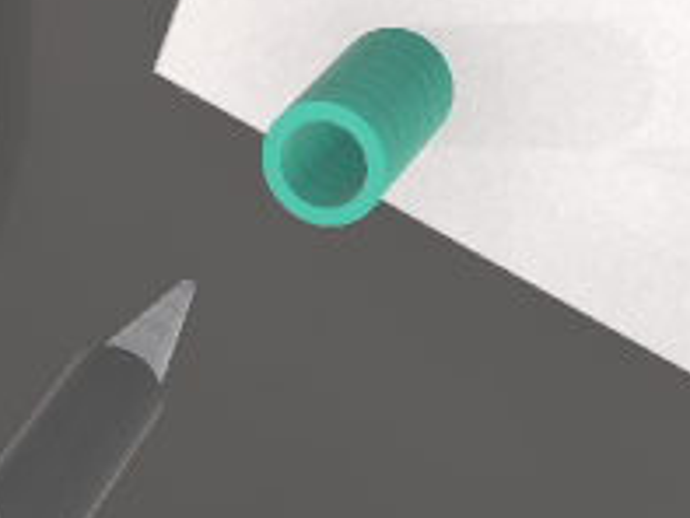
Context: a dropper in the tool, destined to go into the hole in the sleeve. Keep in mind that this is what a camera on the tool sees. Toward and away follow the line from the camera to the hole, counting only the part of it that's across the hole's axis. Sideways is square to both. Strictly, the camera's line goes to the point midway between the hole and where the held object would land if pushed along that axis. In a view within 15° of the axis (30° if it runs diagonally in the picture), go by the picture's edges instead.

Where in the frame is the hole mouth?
(322, 165)
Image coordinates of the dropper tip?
(188, 285)
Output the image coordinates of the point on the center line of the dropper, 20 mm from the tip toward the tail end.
(110, 396)
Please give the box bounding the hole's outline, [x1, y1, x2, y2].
[279, 120, 367, 208]
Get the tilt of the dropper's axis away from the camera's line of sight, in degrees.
38
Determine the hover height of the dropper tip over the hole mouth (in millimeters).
13
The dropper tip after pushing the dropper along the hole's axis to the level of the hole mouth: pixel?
(242, 228)
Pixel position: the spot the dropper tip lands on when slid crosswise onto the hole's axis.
(270, 221)
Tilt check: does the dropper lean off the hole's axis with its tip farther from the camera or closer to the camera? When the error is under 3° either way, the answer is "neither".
neither
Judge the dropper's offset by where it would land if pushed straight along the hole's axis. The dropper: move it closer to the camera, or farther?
Closer
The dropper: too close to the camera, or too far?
Too far
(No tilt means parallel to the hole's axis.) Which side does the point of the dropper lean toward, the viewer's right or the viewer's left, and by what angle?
The viewer's left, 5°
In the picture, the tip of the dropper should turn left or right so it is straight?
right
